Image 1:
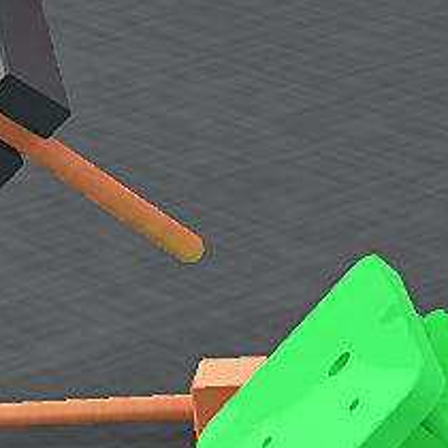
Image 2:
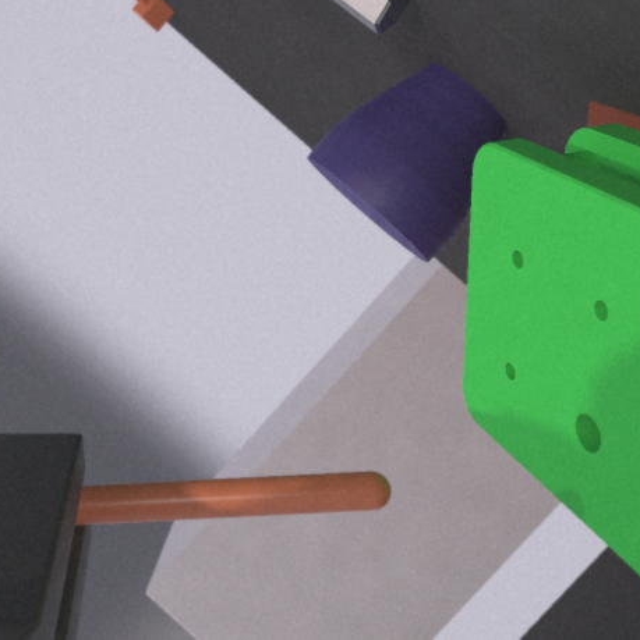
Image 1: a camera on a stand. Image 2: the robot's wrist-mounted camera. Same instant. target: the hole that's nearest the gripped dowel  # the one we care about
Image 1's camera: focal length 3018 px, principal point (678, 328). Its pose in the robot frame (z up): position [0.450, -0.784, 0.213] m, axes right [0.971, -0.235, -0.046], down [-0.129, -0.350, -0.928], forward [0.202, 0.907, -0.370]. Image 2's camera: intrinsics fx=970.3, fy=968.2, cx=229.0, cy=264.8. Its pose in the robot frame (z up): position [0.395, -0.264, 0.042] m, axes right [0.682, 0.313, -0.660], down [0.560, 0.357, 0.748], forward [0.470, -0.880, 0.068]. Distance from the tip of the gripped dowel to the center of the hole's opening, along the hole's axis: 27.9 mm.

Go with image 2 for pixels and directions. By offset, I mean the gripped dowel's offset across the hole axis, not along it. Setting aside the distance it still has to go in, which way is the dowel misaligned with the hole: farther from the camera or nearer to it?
Nearer

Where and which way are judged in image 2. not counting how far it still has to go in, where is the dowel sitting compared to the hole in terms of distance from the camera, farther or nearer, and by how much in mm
nearer, 2.0 mm

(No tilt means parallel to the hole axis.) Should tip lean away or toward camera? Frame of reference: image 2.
away

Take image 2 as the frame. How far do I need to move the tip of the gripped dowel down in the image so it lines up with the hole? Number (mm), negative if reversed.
-0.7

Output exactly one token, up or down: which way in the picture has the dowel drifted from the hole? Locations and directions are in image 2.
down

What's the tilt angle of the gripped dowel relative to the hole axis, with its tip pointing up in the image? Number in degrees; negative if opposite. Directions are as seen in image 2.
-11
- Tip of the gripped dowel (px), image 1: (198, 255)
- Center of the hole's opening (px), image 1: (339, 364)
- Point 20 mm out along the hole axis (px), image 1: (242, 286)
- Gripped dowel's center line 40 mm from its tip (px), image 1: (3, 122)
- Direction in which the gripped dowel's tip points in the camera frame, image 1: [0.60, 0.46, 0.66]
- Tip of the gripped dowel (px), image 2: (390, 489)
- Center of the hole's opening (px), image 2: (588, 433)
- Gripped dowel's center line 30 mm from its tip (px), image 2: (126, 502)
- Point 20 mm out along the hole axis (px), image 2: (443, 470)
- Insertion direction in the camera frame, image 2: [0.95, -0.17, 0.27]
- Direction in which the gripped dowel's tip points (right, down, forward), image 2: [1.00, -0.05, 0.00]
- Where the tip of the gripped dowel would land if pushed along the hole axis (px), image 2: (599, 436)
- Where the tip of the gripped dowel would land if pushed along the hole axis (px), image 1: (334, 363)

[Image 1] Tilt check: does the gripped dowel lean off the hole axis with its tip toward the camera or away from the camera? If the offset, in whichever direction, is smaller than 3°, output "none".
Away

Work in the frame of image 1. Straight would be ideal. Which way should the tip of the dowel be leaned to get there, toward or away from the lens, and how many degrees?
Toward the lens, 17°
